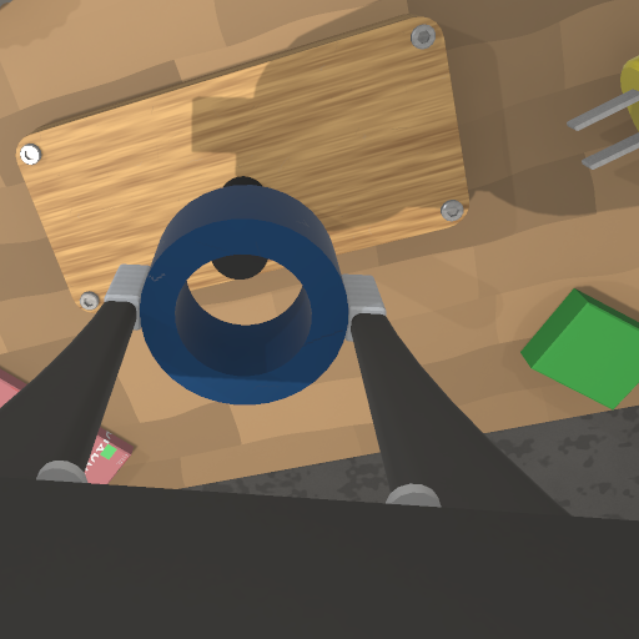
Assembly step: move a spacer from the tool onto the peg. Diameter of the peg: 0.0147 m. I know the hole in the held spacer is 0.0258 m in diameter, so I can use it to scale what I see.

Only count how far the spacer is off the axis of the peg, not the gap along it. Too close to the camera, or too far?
Too close.
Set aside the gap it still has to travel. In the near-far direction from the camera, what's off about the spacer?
It's too near the camera.
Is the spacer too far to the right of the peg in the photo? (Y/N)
Y
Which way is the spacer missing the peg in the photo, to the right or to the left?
It's missing it to the right.
